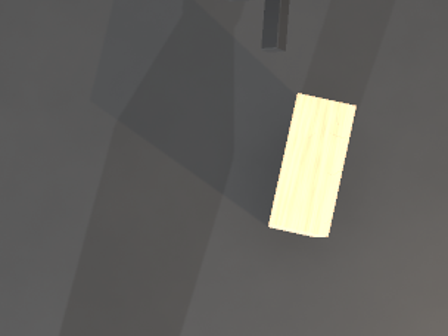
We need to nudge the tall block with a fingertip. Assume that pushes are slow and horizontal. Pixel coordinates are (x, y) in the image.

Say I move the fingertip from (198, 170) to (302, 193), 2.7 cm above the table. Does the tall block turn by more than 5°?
Yes.
